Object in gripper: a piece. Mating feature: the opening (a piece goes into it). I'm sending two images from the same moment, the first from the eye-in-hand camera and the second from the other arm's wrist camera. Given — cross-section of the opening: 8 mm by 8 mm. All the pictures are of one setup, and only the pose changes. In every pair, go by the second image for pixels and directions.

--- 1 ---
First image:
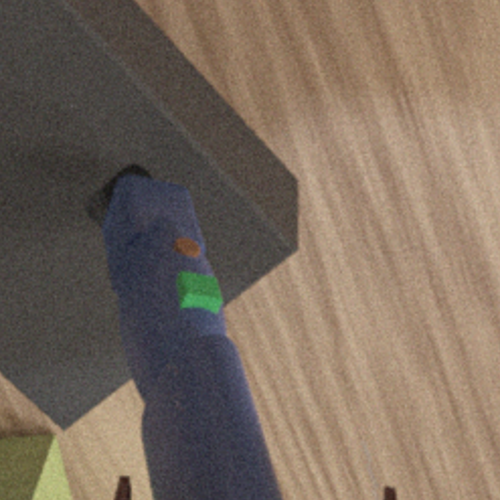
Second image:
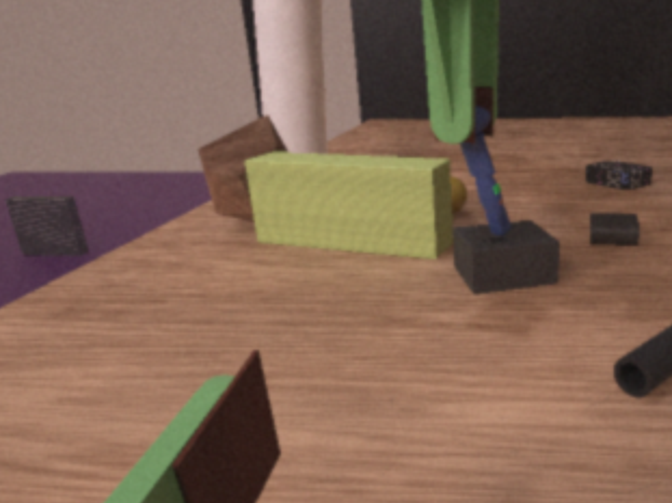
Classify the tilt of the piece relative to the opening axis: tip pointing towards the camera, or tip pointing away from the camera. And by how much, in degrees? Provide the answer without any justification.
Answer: 8 degrees away
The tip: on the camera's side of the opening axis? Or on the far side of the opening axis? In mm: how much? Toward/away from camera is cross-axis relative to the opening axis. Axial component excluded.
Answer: 2.6 mm to the camera's side
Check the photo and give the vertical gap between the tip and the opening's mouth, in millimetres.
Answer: 4.6

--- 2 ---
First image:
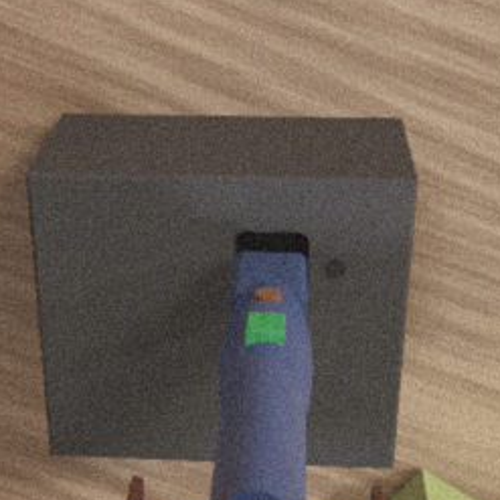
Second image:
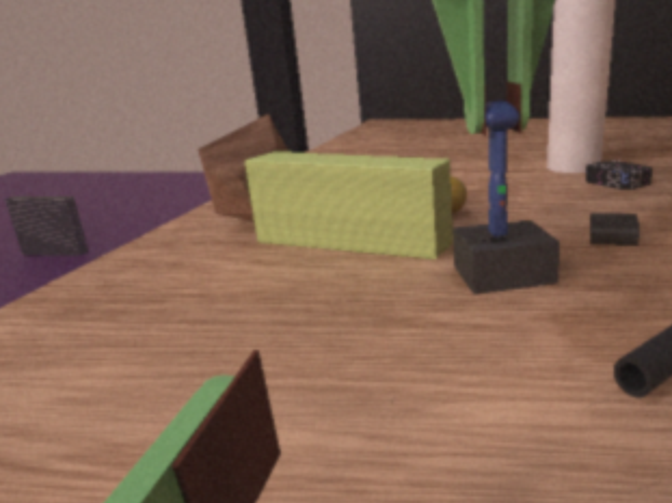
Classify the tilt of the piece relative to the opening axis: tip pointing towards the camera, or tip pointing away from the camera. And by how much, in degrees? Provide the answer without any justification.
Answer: 0 degrees
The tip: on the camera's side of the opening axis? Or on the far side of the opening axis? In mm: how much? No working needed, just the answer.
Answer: 0.0 mm
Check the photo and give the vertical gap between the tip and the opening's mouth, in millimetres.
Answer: 2.9

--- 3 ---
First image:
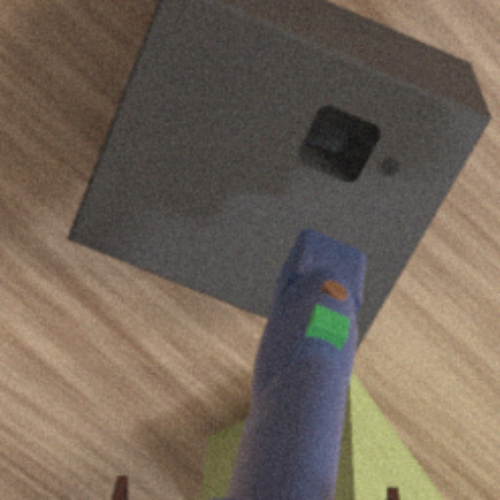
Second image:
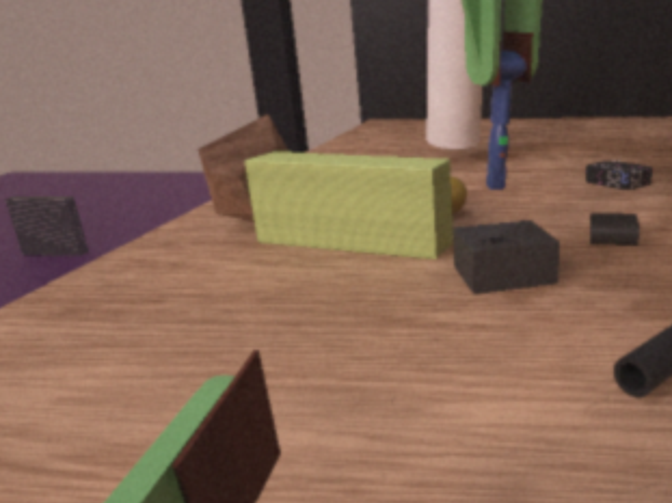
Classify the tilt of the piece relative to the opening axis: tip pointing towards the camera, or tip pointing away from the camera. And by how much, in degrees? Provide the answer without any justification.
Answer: 3 degrees towards
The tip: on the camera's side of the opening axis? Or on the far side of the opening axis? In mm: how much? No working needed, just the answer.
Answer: 4.0 mm to the far side
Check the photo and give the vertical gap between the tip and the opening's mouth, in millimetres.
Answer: 22.5

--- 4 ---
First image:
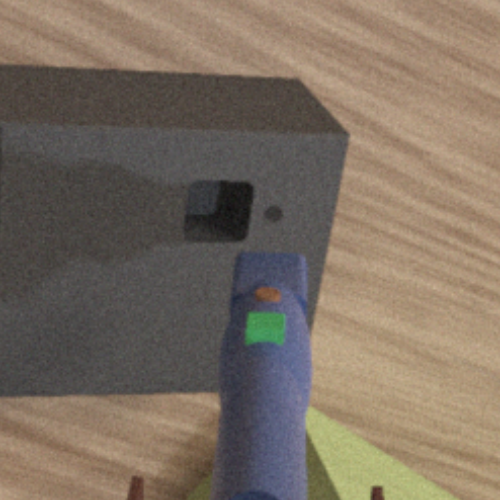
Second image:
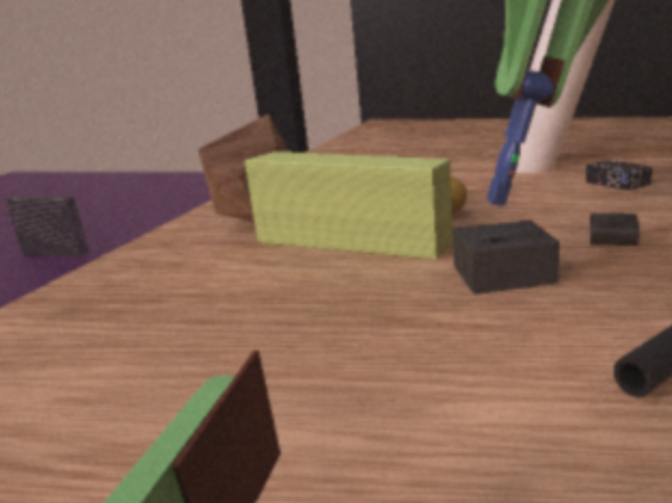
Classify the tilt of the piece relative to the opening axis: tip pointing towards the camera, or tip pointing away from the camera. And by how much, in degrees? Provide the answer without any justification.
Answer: 4 degrees towards
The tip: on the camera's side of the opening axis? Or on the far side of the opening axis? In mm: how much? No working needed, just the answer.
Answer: 0.9 mm to the camera's side
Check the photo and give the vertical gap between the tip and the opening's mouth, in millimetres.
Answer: 17.1

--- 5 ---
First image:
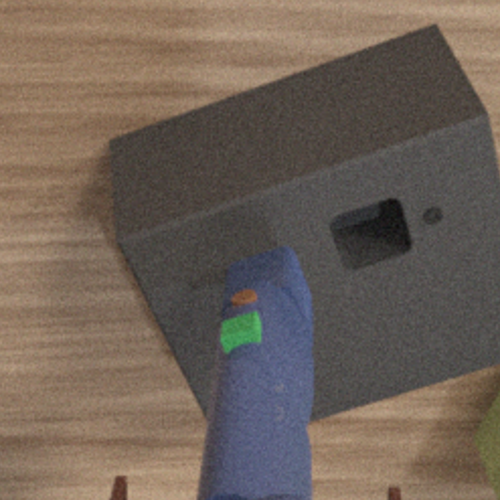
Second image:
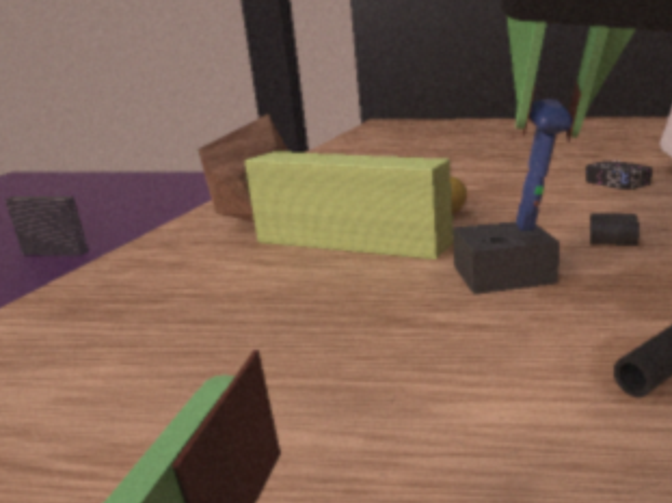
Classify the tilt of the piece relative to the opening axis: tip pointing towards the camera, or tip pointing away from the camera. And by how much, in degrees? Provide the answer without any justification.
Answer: 13 degrees away
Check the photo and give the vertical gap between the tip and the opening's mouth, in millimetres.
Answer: 5.6
